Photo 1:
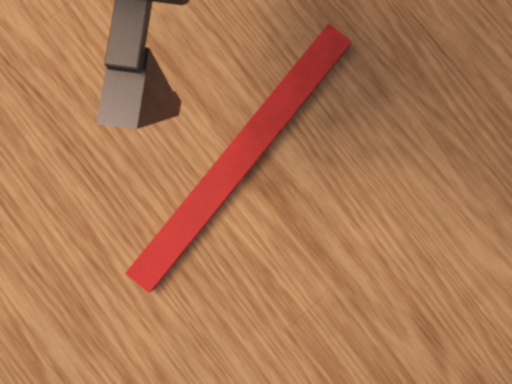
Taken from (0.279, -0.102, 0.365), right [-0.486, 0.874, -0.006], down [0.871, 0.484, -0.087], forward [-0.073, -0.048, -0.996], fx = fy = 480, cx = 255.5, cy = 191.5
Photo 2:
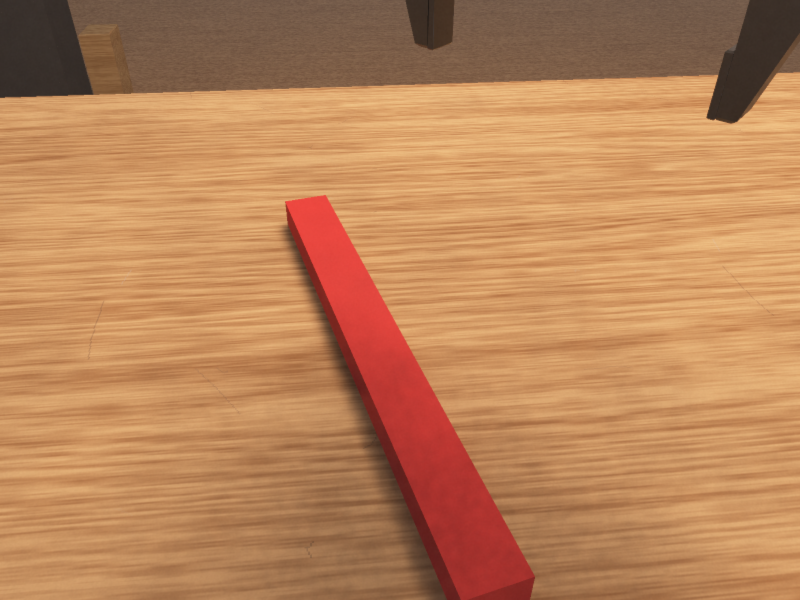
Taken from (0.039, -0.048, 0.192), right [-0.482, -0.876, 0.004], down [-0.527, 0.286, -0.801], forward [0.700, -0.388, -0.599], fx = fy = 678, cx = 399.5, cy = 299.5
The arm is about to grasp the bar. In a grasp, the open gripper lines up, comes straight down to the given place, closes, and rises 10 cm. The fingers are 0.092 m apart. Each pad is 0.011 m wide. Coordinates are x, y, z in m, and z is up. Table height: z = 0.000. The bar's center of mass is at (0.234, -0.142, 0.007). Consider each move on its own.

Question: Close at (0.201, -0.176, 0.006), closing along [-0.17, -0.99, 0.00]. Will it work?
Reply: No.

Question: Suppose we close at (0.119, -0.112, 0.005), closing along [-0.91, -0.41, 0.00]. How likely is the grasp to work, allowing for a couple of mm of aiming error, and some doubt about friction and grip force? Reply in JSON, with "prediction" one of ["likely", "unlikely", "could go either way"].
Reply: {"prediction": "unlikely"}

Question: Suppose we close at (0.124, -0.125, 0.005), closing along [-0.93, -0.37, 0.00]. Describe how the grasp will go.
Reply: It slips out as the fingers close.

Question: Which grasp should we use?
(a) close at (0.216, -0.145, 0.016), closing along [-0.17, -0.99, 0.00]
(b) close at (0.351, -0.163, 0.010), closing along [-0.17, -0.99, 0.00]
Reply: (b)

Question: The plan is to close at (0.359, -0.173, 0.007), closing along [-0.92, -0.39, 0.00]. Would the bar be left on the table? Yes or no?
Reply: Yes

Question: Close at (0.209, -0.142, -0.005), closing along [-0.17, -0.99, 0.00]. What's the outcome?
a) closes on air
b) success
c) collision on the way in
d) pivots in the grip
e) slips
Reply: c

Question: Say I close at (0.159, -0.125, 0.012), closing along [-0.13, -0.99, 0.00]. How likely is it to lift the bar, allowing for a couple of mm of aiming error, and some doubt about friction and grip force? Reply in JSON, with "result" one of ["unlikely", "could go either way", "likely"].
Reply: {"result": "could go either way"}
